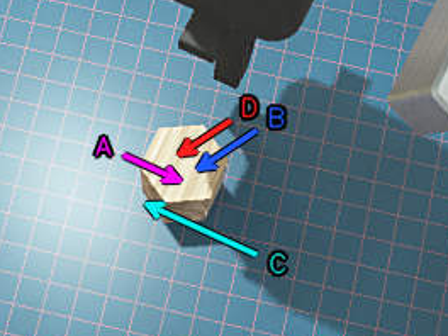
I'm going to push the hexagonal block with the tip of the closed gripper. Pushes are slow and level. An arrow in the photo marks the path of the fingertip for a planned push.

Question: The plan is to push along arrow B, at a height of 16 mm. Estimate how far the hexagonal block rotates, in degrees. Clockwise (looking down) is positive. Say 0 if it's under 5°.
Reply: 0
